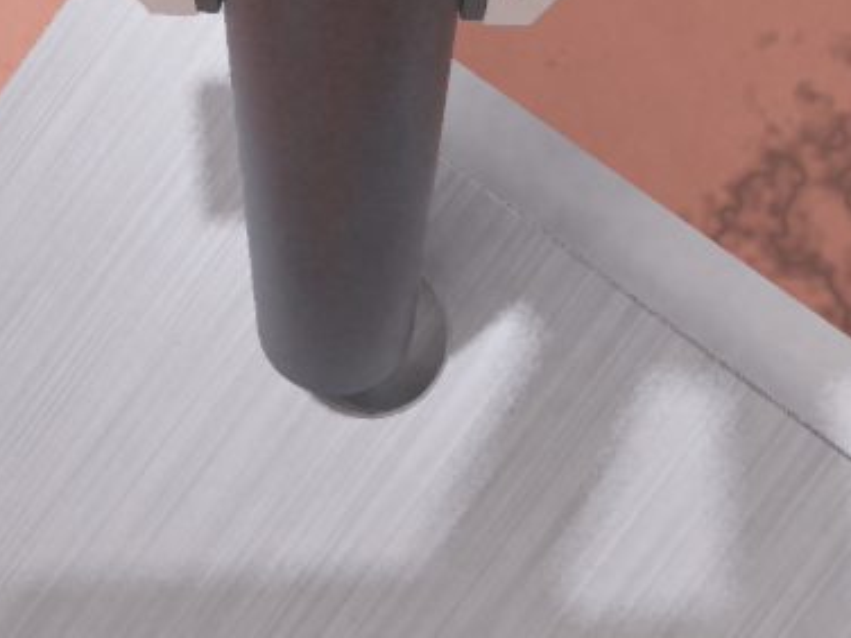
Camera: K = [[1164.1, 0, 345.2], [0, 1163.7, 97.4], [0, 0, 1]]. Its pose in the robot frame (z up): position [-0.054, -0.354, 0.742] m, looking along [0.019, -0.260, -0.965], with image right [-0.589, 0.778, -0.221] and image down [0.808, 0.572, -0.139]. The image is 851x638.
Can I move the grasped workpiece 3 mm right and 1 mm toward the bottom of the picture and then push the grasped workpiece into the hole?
No. Tilt the grasped workpiece's back end 12° left and 28° toward the bottom of the picture, pivoting on its leading end. Then make that move, and slide it straight in.
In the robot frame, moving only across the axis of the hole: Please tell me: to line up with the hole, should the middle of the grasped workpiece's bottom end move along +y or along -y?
+y
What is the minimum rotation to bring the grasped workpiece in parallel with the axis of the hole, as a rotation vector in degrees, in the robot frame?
[-7, 30, 0]
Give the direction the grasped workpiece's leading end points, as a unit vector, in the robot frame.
[0.51, 0.12, -0.85]
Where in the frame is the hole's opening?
(368, 333)
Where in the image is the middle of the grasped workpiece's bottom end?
(335, 327)
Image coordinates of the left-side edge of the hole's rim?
(292, 332)
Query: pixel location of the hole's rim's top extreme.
(368, 254)
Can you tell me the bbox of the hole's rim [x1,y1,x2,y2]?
[292, 254, 446, 414]
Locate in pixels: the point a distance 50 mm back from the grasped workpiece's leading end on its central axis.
(339, 61)
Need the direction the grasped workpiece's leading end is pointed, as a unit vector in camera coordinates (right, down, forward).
[-0.01, 0.60, 0.80]
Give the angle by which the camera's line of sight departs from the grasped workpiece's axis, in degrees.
25°
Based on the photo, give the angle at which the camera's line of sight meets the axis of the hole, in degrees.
12°
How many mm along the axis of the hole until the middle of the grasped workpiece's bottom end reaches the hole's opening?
Unclear when looking along the axis: about 0 to 14 mm. A side view would settle it.
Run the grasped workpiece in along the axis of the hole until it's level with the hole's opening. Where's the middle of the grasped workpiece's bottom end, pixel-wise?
(347, 325)
